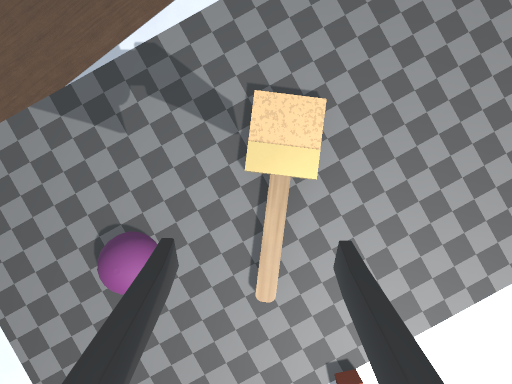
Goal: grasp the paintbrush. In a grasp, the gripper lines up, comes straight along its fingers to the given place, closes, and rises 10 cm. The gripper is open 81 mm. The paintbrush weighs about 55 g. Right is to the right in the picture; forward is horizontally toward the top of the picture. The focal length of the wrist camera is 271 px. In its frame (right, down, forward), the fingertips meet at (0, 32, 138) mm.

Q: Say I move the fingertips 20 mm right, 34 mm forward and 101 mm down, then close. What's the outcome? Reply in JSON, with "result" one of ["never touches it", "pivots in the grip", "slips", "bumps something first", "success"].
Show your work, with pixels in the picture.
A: Open fingertips: (233, 186) and (325, 188)
Their height above the table: 12 mm
Way in: clear.
The fingers overlap it by 6 mm from their tips.
Width at the pads: 18 mm
Once gripped, the pads press on it about 10° from head-on.
Weight: about 55 g
Center of mass: (280, 171)
The pads can hold that.
Answer: {"result": "success"}
